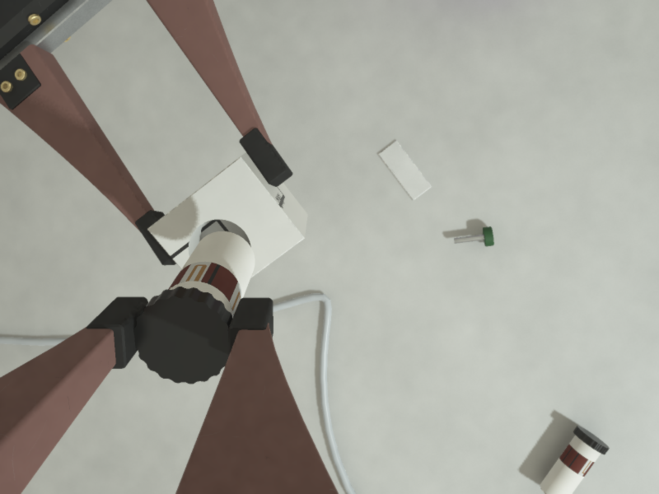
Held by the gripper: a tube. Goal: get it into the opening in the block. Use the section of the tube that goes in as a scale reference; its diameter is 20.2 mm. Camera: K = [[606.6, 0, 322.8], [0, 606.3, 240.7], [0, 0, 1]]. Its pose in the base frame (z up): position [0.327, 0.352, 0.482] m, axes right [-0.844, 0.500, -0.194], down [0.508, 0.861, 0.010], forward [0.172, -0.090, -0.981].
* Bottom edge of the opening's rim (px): (221, 280)
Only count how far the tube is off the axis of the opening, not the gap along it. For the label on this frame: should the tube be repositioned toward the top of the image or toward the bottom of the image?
Bottom
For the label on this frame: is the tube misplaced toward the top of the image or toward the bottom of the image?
Top
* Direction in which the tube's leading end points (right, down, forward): [0.05, -0.36, 0.93]
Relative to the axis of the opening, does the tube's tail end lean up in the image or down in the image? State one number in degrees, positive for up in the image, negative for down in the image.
-7.7
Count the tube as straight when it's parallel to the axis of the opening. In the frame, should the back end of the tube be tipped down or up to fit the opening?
up
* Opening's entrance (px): (219, 250)
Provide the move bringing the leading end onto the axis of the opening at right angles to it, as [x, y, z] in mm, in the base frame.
[6.9, -0.2, 0.4]
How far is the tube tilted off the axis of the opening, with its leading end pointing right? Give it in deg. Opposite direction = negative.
+2.8
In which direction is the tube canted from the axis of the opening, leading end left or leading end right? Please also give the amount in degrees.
Right, 2.8°
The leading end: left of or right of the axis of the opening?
Right
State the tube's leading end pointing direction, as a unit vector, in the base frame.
[-0.06, -0.37, -0.93]
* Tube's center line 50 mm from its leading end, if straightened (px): (194, 310)
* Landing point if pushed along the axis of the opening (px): (235, 241)
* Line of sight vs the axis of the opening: 17.2°
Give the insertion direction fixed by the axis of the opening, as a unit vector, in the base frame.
[0.05, -0.29, -0.96]
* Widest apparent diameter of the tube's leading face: 55 px
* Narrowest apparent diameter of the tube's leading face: 49 px
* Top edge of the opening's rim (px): (218, 219)
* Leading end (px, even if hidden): (225, 258)
